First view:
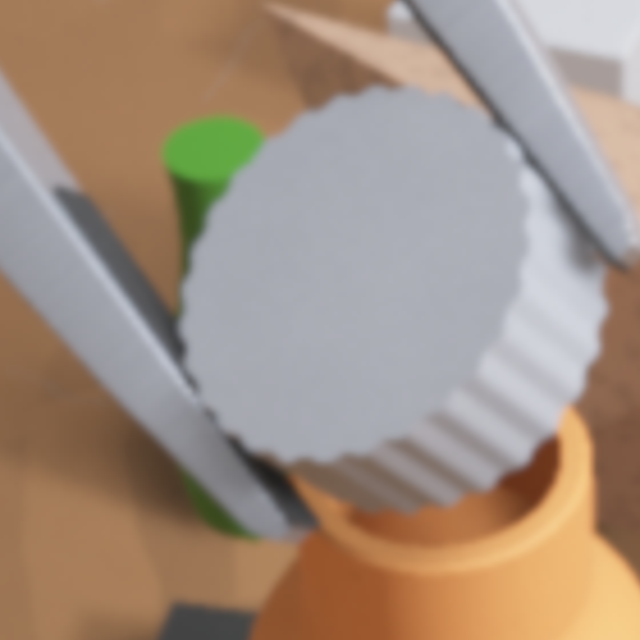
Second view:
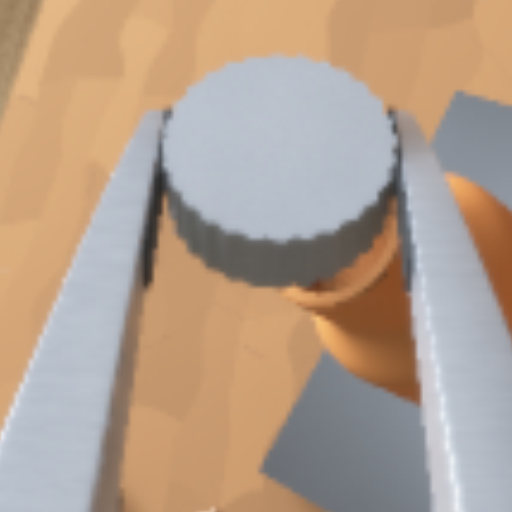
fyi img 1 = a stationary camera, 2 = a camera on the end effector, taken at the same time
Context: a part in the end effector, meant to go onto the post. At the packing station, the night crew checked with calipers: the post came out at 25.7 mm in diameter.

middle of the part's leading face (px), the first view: (430, 328)
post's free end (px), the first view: (439, 456)
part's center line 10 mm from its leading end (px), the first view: (367, 281)
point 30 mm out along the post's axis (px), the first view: (420, 181)
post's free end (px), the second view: (332, 227)
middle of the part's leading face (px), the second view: (278, 194)
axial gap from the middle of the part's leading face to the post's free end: 0.0146 m
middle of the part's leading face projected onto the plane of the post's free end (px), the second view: (331, 228)
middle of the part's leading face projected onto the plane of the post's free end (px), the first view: (439, 456)

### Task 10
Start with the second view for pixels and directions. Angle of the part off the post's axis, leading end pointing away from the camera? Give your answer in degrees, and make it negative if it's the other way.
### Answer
21

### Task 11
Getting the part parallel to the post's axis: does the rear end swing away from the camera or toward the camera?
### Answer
away

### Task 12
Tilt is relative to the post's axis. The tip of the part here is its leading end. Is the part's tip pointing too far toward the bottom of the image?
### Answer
Yes
